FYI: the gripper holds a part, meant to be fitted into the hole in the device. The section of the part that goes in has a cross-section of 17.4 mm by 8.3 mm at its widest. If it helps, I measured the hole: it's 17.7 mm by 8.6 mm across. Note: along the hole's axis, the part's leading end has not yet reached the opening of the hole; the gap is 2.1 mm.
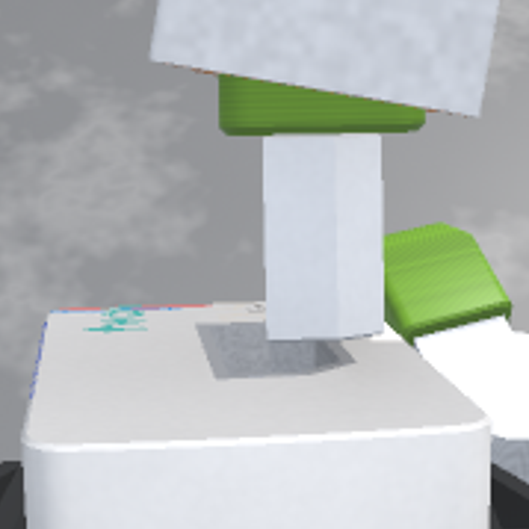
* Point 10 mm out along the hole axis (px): (270, 219)

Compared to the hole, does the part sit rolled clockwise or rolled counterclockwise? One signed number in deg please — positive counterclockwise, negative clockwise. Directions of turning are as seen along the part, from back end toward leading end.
-10

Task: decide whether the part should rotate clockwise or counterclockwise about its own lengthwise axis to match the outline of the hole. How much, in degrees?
Counterclockwise, 10 deg
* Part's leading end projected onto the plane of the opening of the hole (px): (326, 350)
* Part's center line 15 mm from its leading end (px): (322, 126)

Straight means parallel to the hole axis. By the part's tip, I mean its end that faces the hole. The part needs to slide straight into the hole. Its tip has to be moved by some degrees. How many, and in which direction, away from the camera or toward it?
3 degrees, away from the camera.

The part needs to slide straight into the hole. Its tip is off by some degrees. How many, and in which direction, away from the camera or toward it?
3 degrees, toward the camera.
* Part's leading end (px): (326, 323)

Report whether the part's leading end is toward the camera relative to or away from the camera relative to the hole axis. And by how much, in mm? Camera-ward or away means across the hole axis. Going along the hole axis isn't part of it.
Toward, 2 mm
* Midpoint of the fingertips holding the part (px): (314, 90)
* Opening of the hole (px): (272, 346)
